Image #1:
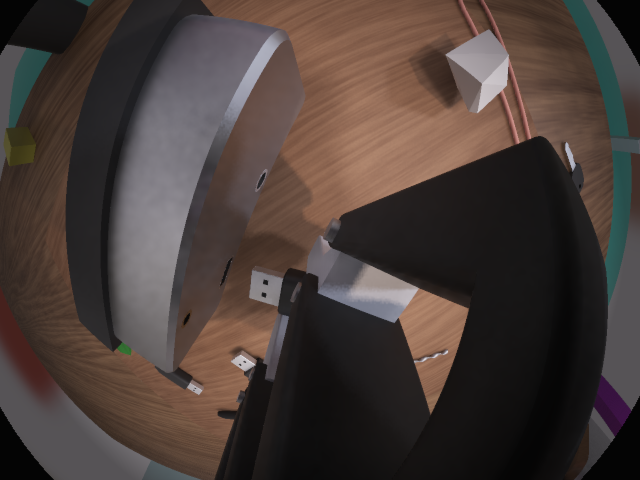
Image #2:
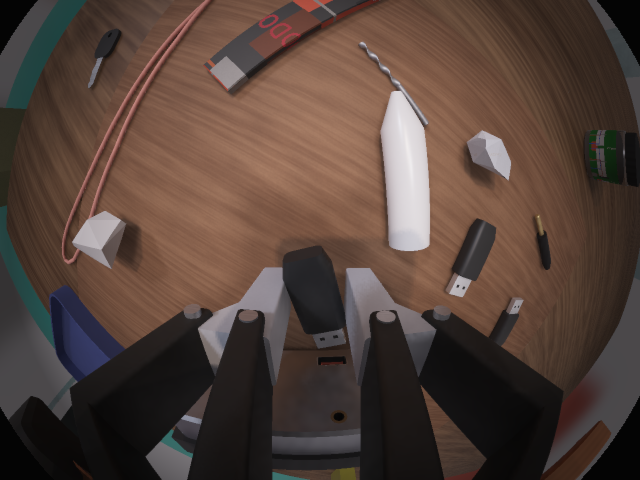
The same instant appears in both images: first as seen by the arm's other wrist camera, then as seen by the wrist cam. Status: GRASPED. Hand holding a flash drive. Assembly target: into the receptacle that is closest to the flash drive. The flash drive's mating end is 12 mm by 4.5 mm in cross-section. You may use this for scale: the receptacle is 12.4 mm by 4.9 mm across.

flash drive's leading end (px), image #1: [252, 281]
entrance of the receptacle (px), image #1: [226, 271]
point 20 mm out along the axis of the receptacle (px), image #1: [274, 295]
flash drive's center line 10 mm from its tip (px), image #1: [277, 289]
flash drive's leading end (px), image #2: [331, 342]
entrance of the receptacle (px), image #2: [332, 360]
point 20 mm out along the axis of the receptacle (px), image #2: [334, 327]
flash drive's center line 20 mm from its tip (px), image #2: [320, 308]
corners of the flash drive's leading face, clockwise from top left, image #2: [317, 341], [345, 336], [346, 343], [317, 348]
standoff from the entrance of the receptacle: 10.4 mm
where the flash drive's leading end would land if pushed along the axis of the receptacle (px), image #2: [330, 358]
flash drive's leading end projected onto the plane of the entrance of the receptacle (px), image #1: [227, 269]
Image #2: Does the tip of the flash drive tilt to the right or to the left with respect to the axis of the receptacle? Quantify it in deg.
14° right
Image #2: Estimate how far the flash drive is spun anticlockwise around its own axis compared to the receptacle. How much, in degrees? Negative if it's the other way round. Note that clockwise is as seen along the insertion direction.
-2
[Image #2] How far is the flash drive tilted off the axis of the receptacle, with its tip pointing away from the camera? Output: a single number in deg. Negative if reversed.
+8
